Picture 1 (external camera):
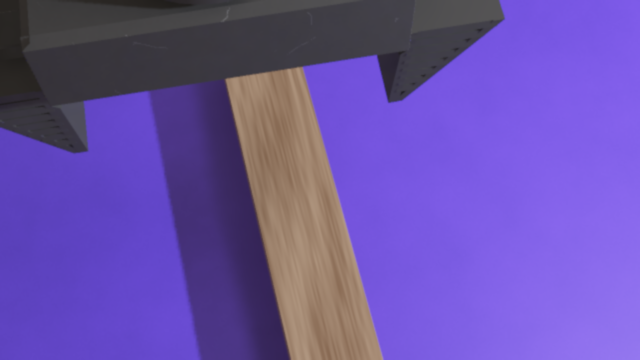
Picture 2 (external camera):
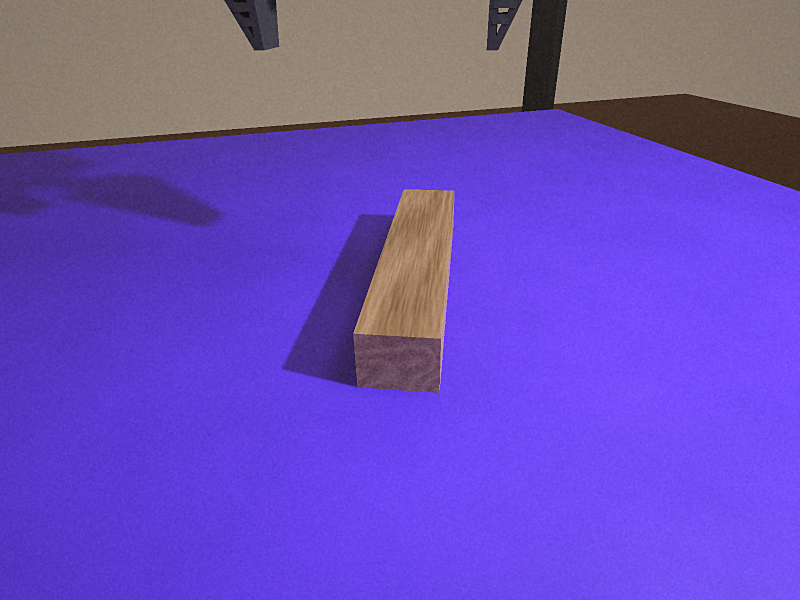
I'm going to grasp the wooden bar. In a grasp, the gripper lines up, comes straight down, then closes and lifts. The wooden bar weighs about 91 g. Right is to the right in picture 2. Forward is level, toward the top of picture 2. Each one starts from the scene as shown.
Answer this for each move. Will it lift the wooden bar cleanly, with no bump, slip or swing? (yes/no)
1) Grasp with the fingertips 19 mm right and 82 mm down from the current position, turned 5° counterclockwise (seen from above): no
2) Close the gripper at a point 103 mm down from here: yes
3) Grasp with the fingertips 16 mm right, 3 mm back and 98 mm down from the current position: yes
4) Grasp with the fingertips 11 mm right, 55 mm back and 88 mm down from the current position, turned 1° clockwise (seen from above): no
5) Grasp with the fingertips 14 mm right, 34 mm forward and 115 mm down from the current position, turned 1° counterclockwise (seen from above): yes
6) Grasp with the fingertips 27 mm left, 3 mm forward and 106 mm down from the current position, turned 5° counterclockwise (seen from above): no
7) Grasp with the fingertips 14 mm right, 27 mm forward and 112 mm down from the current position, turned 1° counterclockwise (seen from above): yes
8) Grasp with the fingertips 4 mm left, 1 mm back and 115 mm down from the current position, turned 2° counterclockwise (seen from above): yes
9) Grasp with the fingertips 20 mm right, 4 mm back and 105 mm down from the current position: yes
